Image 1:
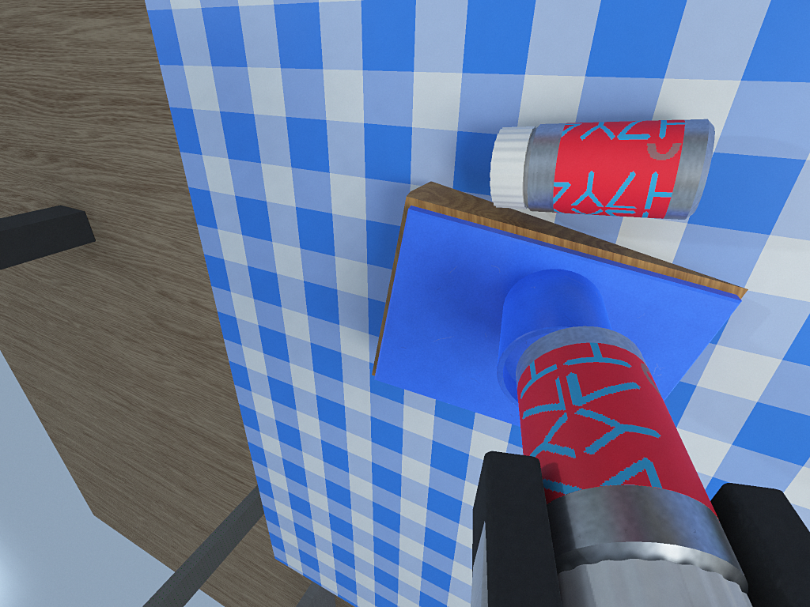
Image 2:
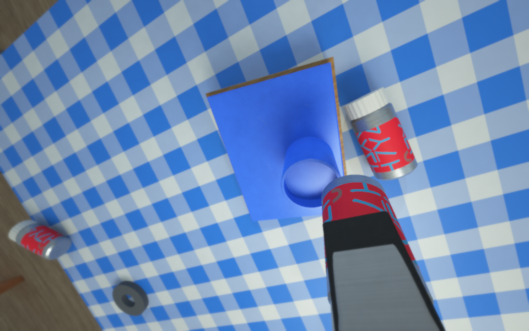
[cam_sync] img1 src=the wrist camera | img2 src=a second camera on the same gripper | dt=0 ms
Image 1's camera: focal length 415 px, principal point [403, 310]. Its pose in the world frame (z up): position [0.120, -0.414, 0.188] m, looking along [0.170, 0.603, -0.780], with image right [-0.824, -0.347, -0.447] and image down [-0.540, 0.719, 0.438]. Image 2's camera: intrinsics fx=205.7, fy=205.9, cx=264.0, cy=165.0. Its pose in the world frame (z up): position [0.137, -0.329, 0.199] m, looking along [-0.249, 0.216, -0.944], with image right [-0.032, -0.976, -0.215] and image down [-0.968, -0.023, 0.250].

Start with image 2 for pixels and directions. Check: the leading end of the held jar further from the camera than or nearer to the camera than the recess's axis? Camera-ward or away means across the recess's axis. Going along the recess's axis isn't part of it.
nearer

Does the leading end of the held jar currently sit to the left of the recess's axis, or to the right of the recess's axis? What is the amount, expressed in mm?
right, 22 mm

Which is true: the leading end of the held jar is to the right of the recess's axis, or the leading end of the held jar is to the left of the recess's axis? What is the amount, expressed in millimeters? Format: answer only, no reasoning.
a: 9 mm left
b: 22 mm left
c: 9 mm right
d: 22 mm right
d

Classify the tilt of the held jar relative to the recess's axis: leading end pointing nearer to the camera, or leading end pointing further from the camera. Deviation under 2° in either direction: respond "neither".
nearer

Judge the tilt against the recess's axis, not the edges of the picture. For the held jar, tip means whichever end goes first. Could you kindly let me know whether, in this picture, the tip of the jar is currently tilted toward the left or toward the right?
The tip is tilted toward the right.

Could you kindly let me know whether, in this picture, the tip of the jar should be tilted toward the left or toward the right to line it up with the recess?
The tip should be tilted toward the left.
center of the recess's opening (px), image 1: [557, 377]
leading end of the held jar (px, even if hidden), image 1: [576, 368]
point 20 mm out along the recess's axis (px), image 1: [561, 419]
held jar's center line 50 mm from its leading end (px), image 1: [629, 568]
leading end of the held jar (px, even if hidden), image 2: [351, 195]
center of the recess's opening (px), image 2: [310, 186]
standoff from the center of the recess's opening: 23 mm
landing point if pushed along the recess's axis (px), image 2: [343, 174]
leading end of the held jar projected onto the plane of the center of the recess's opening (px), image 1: [569, 322]

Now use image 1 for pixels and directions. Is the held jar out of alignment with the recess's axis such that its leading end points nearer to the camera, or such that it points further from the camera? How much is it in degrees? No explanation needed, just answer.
nearer, 6°

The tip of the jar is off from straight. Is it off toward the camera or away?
toward
